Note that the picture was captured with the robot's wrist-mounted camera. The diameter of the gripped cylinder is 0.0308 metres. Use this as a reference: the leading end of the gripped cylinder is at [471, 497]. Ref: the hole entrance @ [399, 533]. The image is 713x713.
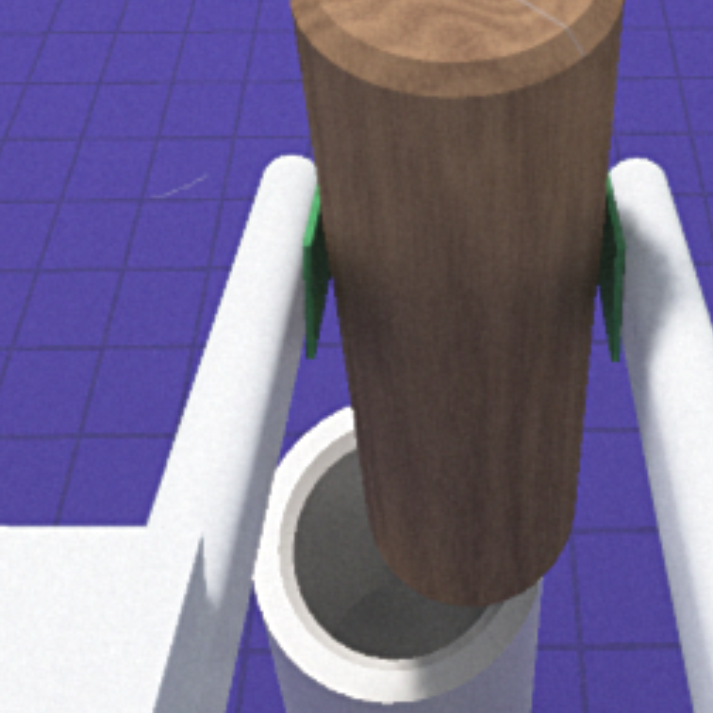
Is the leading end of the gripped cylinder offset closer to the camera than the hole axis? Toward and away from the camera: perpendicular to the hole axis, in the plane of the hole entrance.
No
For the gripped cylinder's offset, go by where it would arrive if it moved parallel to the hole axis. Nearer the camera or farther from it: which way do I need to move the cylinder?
Nearer the camera.
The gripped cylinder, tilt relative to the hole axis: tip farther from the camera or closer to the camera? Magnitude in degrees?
1.5° farther
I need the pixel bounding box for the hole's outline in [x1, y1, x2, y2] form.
[291, 429, 506, 653]
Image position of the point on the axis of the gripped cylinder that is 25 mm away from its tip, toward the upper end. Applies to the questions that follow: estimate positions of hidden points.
[468, 411]
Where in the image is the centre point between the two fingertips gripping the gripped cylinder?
[464, 210]
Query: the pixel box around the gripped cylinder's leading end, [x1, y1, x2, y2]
[381, 409, 561, 596]
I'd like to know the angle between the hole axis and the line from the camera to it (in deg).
24.4
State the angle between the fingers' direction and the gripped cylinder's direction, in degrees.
68.1
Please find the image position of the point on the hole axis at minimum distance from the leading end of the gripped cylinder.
[399, 527]
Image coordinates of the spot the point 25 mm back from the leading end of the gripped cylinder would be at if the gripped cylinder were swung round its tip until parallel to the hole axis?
[471, 406]
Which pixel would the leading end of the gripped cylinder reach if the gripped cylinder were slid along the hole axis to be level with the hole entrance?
[471, 502]
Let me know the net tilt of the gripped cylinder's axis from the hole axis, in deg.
1.8
